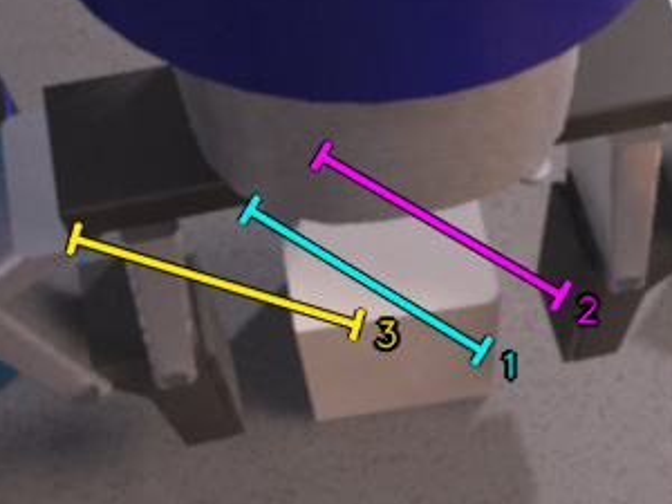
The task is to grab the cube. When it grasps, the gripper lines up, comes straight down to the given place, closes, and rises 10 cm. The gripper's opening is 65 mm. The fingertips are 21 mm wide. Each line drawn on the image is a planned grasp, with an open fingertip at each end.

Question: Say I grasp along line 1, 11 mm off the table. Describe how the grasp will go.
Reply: A finger hits the cube on the way in.
